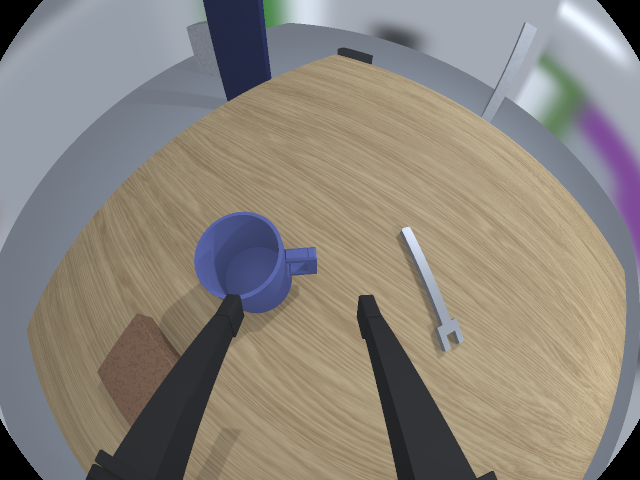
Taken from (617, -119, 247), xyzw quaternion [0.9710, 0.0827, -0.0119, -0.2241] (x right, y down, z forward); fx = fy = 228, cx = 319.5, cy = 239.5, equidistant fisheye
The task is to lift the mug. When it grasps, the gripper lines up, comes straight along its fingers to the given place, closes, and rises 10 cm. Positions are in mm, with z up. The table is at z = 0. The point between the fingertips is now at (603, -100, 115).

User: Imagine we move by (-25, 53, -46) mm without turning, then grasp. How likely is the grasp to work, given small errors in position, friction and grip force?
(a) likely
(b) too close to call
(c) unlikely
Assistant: a

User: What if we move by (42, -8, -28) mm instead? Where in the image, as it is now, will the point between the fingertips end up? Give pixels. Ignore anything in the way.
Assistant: (359, 333)

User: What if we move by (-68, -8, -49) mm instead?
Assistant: (222, 308)
